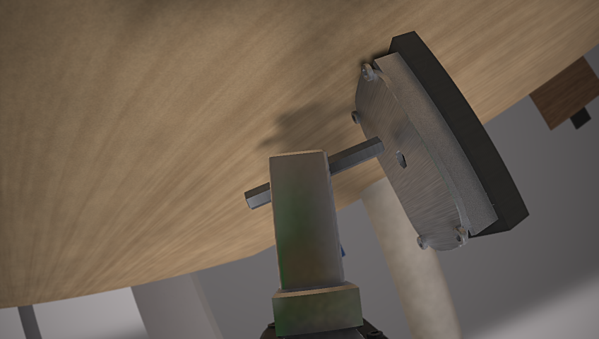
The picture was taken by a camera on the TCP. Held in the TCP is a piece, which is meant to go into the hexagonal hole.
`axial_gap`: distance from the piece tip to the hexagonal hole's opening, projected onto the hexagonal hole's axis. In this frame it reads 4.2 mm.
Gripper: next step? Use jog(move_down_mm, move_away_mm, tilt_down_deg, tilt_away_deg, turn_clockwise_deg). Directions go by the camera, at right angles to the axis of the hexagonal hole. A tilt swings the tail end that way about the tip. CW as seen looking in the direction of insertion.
jog(8.5, -2.5, 1, -1, -1)

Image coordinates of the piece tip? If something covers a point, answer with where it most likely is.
[380, 144]

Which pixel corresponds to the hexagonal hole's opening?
[401, 159]

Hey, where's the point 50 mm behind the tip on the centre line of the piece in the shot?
[260, 196]

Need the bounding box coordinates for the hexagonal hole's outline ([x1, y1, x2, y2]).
[395, 150, 406, 168]

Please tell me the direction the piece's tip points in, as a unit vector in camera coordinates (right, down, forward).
[0.92, -0.39, 0.06]

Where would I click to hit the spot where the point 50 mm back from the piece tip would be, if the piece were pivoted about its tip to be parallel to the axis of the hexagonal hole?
[260, 198]

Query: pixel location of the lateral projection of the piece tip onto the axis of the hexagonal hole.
[391, 163]

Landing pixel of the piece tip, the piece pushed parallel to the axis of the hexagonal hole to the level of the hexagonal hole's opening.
[389, 140]

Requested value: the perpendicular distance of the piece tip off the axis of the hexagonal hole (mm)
8.9 mm
